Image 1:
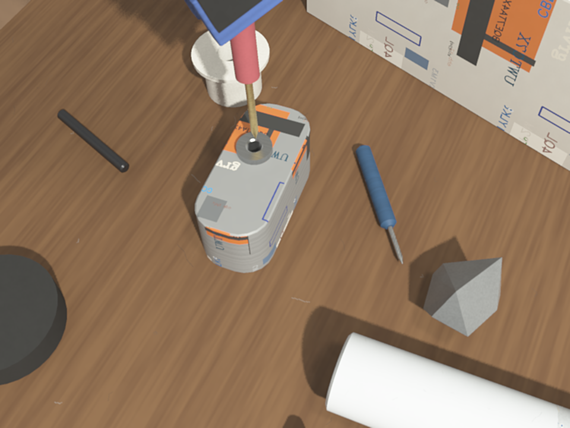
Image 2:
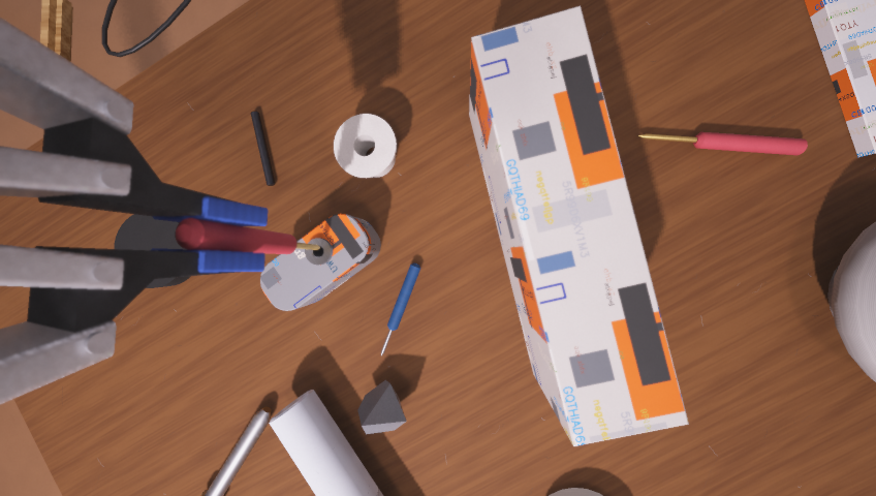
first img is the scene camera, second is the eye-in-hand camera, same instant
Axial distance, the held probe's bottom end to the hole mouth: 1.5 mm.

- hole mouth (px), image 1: (254, 145)
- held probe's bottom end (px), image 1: (255, 138)
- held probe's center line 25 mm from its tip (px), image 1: (249, 91)
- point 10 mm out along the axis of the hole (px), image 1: (252, 129)
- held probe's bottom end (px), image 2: (320, 247)
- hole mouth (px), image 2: (317, 251)
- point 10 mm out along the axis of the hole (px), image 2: (309, 251)
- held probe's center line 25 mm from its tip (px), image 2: (296, 245)
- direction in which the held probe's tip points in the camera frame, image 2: [0.08, 0.05, 1.00]
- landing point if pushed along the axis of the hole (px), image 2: (321, 247)
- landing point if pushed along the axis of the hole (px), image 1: (255, 140)

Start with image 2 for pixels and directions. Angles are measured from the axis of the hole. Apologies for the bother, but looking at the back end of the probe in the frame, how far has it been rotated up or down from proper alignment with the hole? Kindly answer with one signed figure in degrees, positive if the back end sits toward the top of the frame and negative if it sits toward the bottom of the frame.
+2.0°

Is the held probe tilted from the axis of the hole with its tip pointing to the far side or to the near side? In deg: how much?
0.3° to the near side

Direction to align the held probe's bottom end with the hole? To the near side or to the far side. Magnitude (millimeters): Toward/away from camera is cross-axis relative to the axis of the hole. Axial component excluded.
1.9 mm to the far side

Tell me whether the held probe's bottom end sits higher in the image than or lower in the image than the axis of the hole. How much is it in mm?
2.0 mm higher

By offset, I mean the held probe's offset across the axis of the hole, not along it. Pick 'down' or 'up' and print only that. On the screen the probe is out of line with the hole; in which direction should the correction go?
down
